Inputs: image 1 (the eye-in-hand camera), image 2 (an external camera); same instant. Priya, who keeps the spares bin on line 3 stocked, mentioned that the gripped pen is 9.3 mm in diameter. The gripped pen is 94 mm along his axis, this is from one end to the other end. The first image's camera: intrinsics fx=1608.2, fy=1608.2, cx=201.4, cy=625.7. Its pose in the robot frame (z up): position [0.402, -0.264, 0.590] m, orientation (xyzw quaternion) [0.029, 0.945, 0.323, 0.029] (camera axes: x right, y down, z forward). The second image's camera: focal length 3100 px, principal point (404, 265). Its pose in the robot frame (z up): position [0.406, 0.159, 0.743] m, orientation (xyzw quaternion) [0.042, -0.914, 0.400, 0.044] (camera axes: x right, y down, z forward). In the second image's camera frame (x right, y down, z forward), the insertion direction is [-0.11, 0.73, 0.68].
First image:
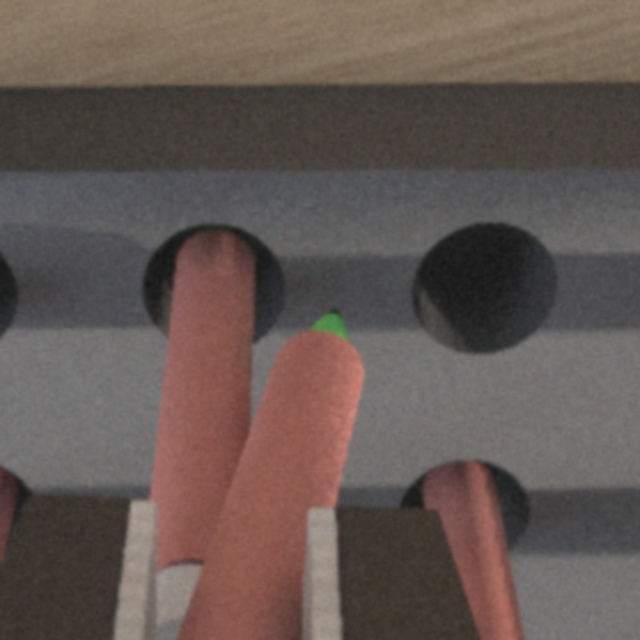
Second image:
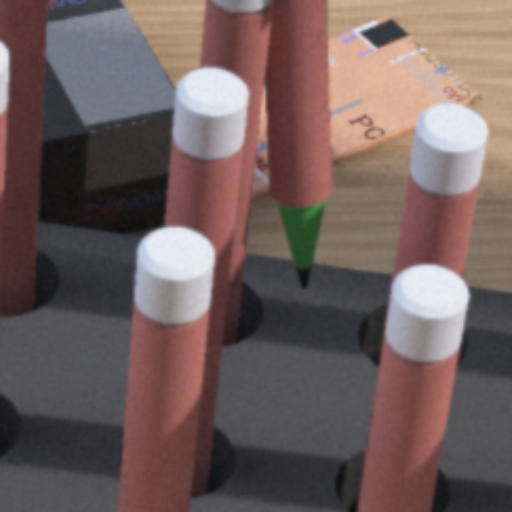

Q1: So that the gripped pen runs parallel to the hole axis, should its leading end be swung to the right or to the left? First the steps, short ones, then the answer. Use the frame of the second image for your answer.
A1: Leading end at (304, 287)
30 mm back along its center line: (298, 119)
If it were straight, that would be at (323, 135)
The difference has a component of 27.7 px to the left
At about 6.96 px/mm, that's 27.7 / 6.96 = 4.0 mm
Its rear end leans asin(4.0 / 30) = 8° that way, so its leading end points to the right
Final answer: left
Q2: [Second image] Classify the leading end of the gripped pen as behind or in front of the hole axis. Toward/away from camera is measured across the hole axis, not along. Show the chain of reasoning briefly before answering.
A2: The second image: leading end at (304, 287), hole at (413, 339)
The first image: leading end at (335, 311), hole at (484, 290)
Let g be the gap along the axis, d the offset away from the second image's camera, and s the offset to the right in the second image
s ≈ -17.3 mm
In the second image it looks 5.1 mm out along the axis: 0.72 g + 0.69 d + 0.02 s = 5.1
In the first image it looks -1.9 mm out along the axis: 0.45 g - 0.86 d + 0.24 s = -1.9
Solving: g = 6.7 mm, d = 0.9 mm
Final answer: behind
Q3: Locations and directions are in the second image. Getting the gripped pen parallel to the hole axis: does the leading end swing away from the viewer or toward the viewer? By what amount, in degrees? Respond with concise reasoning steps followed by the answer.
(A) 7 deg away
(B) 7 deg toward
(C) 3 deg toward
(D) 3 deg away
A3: If it were straight, the gripped pen would be seen about 47° from end-on
It's seen about 54° from end-on
Its rear end leans 54 - 47 = 7° away from the viewer, so its leading end points toward the viewer
Final answer: A
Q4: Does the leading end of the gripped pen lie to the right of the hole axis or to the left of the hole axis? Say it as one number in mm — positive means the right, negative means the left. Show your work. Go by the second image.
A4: Leading end at (304, 287), hole at (413, 339)
Gap along the axis ≈ 6.8 mm
Pushed straight in, it lands at (300, 319)
Its miss has a component of 114.4 px to the left
Scale that way ≈ 6.61 px/mm
Offset = 114.4 / 6.61 = 17.3 mm
Final answer: -17.3
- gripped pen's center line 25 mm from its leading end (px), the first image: (310, 401)
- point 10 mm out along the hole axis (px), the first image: (493, 330)
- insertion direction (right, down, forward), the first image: [0.04, -0.61, 0.79]
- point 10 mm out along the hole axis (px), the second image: (420, 291)
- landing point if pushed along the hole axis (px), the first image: (334, 285)
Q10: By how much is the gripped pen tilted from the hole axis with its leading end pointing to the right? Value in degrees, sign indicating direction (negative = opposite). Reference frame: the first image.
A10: 6
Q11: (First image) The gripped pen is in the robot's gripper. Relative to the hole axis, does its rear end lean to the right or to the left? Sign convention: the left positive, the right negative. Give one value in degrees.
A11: 6
